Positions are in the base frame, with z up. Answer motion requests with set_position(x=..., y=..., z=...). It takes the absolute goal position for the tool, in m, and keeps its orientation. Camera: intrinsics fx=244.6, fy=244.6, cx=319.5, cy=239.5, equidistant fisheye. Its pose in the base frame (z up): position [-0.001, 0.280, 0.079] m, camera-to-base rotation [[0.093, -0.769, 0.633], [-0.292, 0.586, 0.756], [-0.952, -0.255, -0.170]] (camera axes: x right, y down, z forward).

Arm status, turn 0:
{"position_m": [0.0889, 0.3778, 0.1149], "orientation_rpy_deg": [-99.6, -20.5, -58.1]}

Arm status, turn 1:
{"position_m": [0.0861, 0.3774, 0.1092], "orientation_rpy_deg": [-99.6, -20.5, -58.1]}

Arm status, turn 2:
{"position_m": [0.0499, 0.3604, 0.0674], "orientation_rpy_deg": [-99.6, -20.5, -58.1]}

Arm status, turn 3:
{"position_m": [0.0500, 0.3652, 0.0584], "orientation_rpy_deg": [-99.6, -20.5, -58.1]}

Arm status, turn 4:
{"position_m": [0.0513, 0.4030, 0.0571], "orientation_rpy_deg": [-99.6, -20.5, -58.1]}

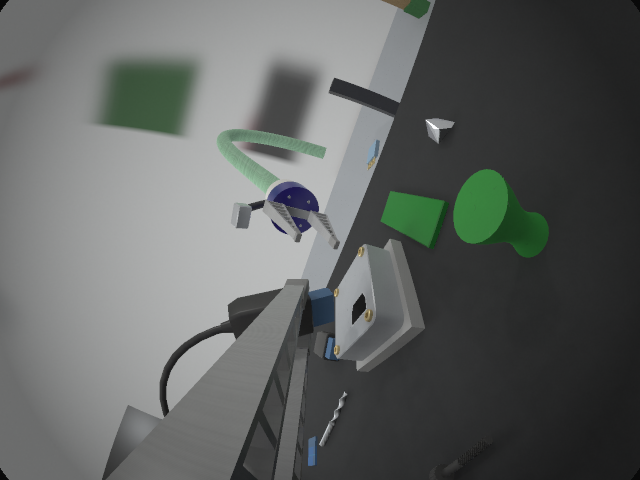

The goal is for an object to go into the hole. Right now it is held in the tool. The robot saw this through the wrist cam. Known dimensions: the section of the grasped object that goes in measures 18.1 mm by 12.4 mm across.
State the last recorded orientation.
[-99.6, -20.5, -58.1]
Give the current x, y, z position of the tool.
[0.0513, 0.4030, 0.0571]
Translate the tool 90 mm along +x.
set_position(x=0.1413, y=0.4030, z=0.0571)
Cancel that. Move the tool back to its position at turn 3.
set_position(x=0.0500, y=0.3652, z=0.0584)
